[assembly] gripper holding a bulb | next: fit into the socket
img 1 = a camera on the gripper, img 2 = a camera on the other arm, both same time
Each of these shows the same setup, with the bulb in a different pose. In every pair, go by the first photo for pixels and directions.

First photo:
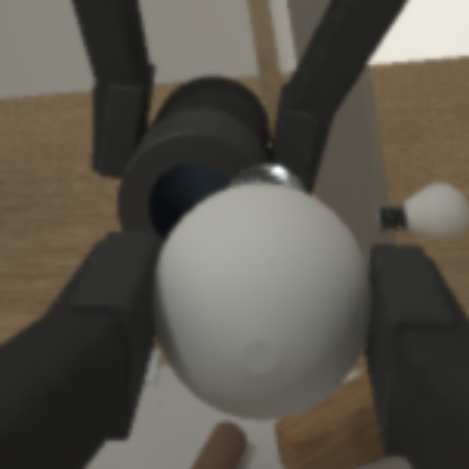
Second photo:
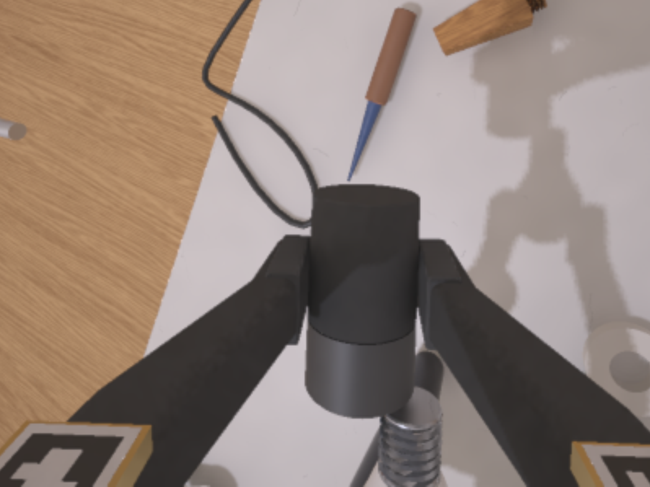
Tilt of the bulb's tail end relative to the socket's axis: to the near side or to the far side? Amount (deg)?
0 degrees
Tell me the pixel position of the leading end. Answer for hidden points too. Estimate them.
(265, 204)

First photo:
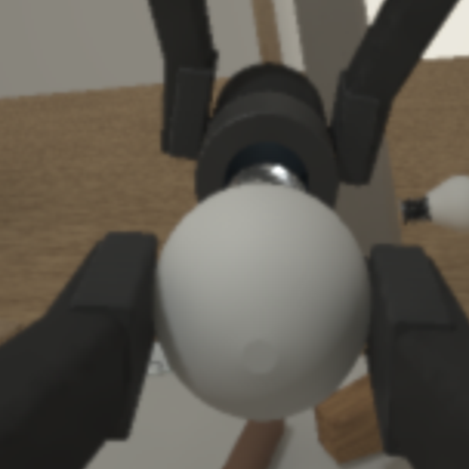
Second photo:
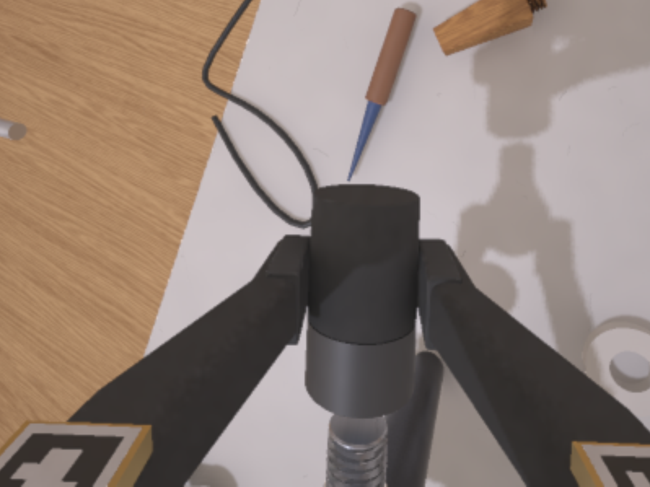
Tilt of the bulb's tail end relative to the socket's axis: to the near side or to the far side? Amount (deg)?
0 degrees
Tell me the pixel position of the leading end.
(265, 204)

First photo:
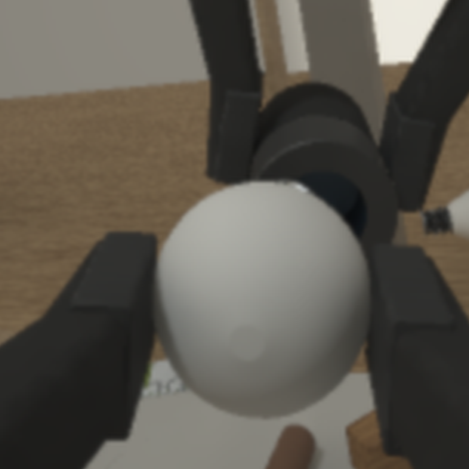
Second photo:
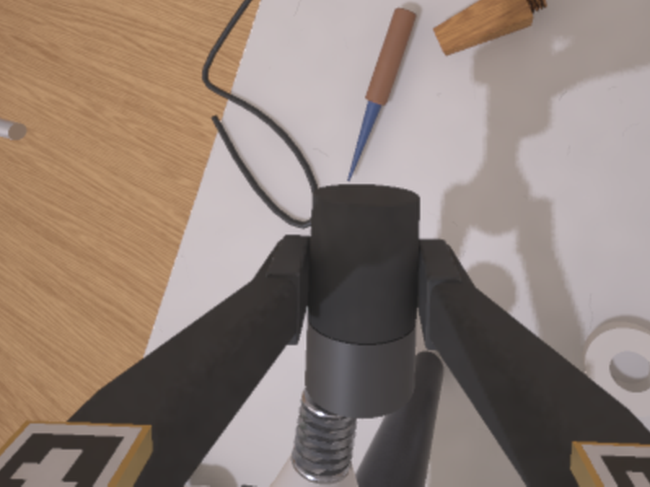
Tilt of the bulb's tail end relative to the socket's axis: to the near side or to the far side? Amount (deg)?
6 degrees to the near side
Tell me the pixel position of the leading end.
(283, 221)
